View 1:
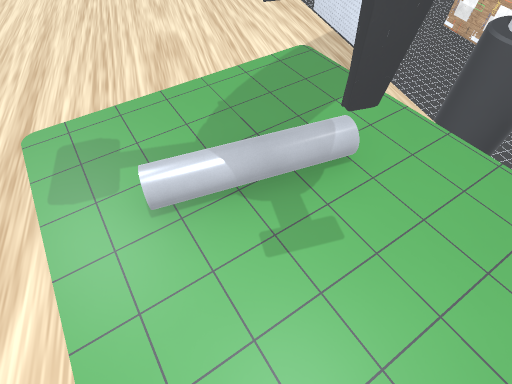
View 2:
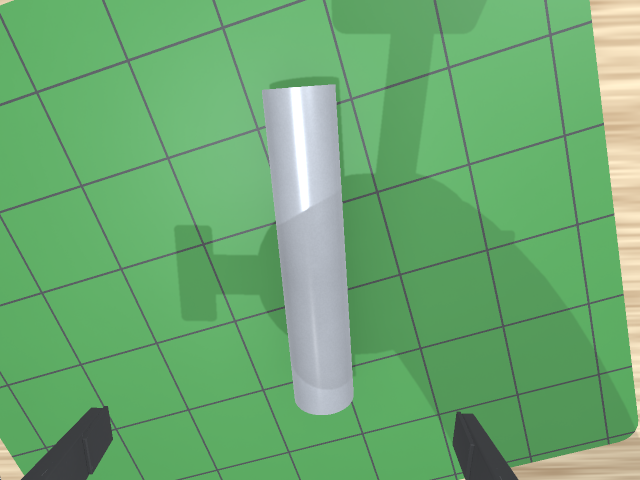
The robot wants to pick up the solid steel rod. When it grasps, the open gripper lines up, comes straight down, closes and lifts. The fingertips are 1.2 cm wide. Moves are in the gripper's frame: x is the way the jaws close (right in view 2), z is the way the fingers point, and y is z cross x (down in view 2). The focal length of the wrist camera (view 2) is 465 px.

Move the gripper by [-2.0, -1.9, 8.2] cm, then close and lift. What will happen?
It's held firmly, and lifts cleanly.

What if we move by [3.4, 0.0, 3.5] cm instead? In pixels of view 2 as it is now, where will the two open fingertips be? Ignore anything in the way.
[242, 360] and [519, 364]

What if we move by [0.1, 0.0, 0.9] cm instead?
[125, 404] and [449, 409]

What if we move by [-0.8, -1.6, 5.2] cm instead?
[140, 300] and [402, 304]

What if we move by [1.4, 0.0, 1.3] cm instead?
[169, 396] and [484, 400]

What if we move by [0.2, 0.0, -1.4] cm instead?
[98, 456] and [475, 461]
